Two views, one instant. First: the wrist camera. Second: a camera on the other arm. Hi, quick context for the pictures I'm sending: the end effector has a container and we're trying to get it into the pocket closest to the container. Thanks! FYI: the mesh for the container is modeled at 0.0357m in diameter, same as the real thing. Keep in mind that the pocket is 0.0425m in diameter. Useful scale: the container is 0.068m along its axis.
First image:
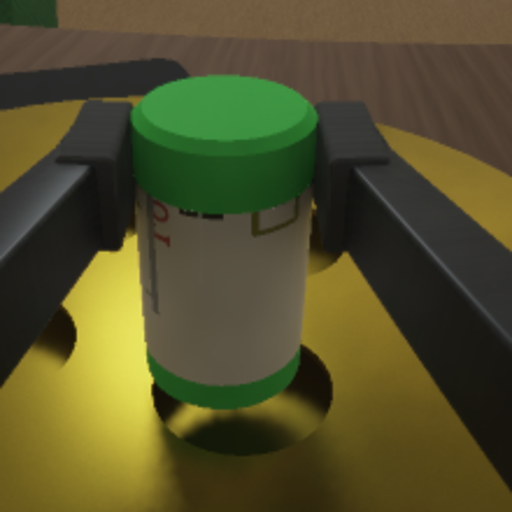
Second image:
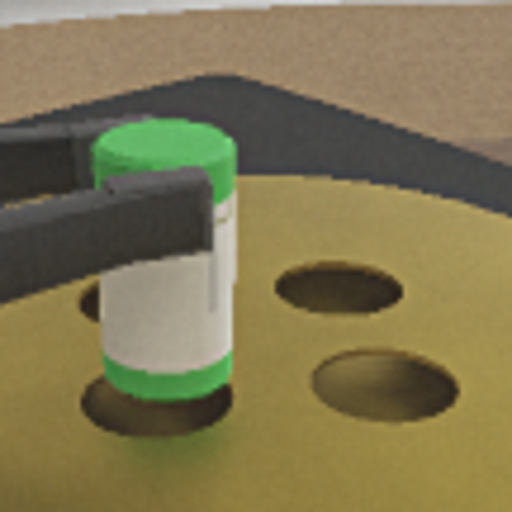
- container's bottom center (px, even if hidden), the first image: (222, 361)
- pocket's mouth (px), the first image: (242, 386)
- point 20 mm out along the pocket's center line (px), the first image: (243, 329)
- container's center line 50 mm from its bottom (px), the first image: (223, 186)
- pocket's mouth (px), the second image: (156, 397)
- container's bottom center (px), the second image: (167, 373)
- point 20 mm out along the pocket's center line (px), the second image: (153, 333)
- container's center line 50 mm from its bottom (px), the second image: (164, 205)
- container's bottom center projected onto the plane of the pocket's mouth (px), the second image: (168, 387)
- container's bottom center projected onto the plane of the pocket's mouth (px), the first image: (222, 373)

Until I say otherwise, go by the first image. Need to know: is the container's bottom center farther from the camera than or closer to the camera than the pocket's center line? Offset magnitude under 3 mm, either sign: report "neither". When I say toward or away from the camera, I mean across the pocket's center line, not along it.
farther

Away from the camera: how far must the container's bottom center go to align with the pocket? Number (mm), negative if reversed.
-4.5

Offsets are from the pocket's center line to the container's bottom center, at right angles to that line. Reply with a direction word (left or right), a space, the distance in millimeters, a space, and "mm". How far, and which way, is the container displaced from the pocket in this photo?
left 4.6 mm

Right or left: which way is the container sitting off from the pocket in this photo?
left
